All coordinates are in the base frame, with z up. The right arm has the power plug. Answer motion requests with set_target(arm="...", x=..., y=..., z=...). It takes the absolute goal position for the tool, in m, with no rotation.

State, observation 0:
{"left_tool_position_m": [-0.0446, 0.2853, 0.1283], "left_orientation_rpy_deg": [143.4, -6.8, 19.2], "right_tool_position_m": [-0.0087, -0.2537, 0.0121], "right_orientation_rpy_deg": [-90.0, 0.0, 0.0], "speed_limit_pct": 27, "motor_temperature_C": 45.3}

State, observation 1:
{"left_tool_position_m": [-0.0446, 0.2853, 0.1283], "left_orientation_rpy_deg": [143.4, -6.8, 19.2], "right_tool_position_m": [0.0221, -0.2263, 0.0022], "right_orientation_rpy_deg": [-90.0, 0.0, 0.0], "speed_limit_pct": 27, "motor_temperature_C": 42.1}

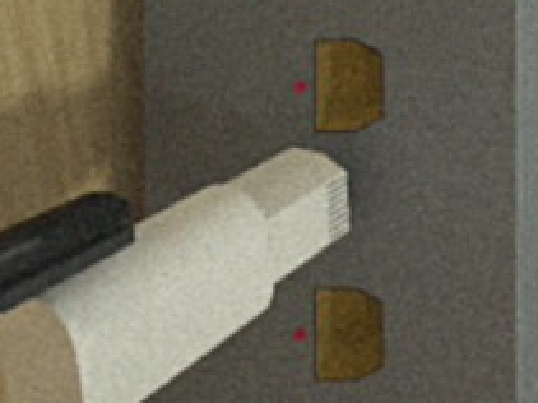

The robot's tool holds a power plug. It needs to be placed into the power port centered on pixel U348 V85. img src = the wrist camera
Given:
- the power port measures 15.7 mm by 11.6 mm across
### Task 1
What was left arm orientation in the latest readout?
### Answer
[143.4, -6.8, 19.2]
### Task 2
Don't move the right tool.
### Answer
set_target(arm="right", x=0.0221, y=-0.2263, z=0.0022)
